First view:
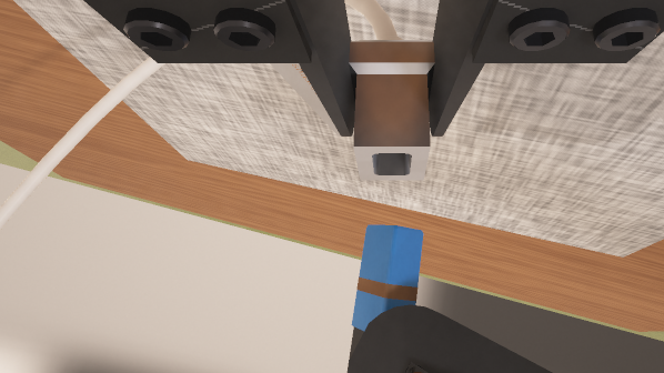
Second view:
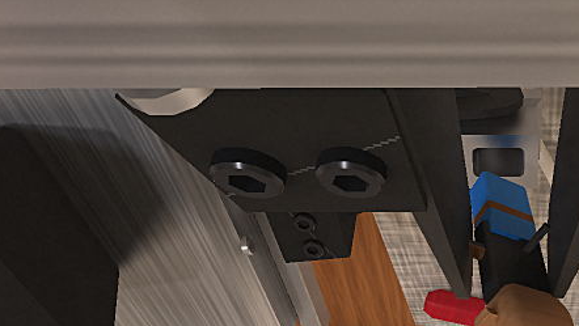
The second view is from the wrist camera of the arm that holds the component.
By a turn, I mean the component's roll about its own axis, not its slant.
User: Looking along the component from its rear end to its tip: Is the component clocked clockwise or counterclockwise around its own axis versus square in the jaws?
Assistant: clockwise

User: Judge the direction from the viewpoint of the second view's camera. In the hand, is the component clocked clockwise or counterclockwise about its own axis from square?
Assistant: clockwise
